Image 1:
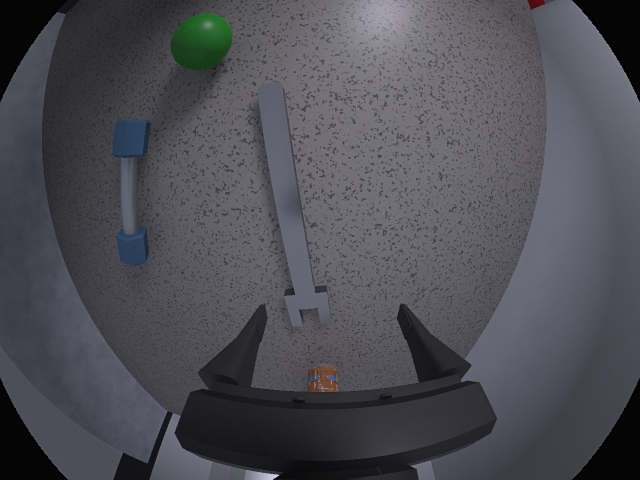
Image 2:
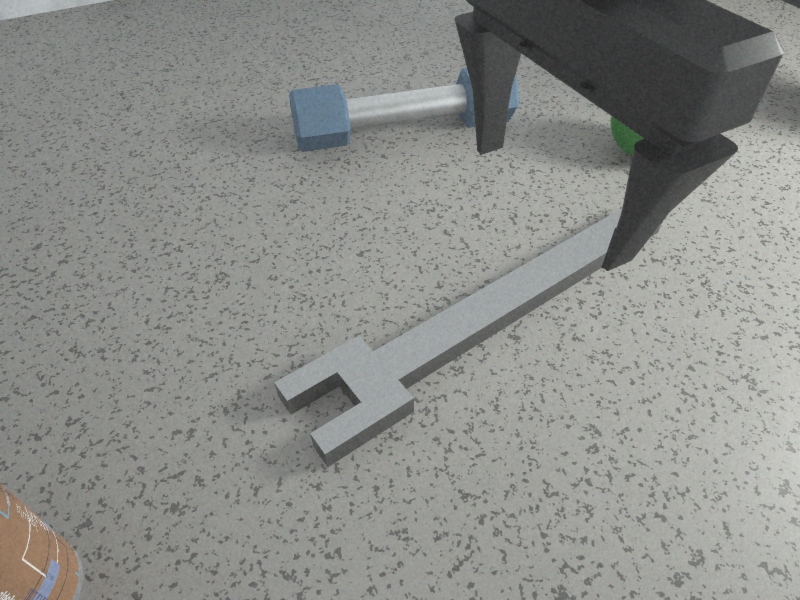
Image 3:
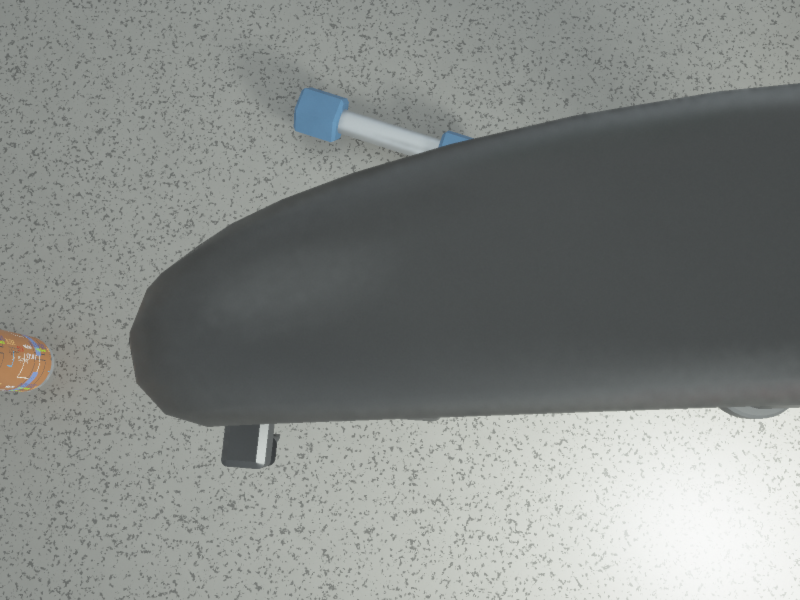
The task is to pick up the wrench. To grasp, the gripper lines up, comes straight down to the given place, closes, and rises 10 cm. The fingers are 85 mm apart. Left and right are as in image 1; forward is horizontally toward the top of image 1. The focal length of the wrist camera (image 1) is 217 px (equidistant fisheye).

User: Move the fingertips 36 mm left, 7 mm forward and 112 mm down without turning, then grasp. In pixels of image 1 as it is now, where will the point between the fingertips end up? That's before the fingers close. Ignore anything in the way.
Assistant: (294, 234)

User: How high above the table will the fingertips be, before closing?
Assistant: 9 mm

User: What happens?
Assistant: It's held firmly, and lifts cleanly.

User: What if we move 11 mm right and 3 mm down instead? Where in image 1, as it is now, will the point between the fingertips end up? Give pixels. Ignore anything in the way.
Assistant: (351, 309)

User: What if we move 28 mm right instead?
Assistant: (377, 311)

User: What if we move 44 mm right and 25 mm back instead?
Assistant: (393, 334)

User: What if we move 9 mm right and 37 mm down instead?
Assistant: (342, 280)

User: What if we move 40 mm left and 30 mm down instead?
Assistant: (277, 285)

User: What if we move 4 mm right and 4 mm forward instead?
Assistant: (341, 308)

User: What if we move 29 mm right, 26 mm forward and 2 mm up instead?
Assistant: (386, 280)

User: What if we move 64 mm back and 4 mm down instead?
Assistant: (330, 364)
